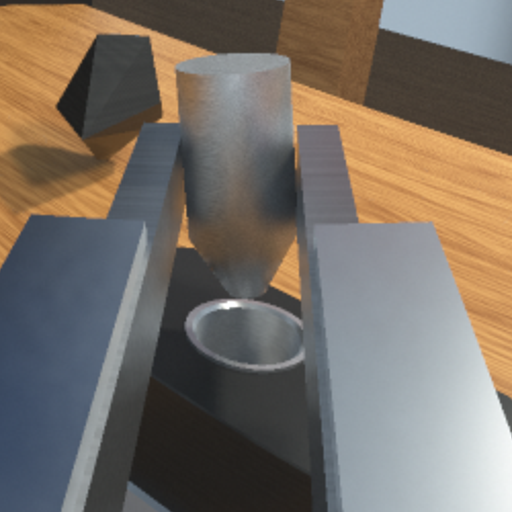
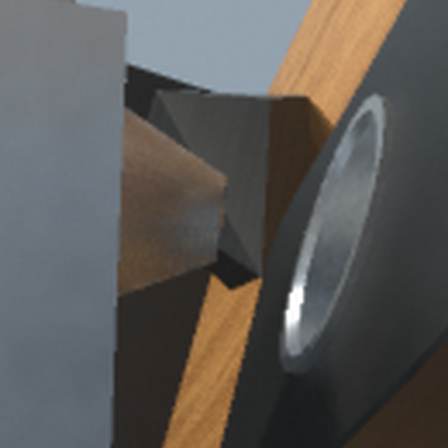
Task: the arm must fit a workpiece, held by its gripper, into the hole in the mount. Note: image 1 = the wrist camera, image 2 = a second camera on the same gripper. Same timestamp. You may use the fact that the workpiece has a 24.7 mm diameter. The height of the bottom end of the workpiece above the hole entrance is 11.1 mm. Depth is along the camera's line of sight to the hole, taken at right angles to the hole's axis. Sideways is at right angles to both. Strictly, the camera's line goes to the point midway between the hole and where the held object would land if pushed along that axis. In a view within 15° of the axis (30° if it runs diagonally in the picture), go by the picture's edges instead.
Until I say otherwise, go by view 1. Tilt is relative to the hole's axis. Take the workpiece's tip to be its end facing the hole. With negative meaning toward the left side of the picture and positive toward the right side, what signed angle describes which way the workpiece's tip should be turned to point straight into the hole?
-12.9°

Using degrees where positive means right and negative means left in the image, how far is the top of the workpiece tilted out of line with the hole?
-12.9°

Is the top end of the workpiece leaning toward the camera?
No

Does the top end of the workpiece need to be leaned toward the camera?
Yes

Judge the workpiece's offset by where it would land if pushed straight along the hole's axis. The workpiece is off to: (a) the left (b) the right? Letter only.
a

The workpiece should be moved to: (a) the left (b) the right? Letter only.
b
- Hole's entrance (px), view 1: [249, 331]
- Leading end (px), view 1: [247, 289]
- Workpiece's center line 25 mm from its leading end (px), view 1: [240, 190]
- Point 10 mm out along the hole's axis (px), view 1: [256, 297]
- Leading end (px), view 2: [221, 219]
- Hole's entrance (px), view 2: [330, 233]
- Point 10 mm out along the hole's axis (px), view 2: [238, 205]
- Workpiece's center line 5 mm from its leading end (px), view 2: [173, 213]
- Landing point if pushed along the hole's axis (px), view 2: [321, 249]
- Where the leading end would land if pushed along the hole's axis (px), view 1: [239, 328]

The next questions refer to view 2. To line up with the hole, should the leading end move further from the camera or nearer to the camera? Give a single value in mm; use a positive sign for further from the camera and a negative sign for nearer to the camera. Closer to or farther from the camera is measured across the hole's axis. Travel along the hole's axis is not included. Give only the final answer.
-1.8

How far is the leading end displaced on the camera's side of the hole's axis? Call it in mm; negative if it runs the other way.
-1.8
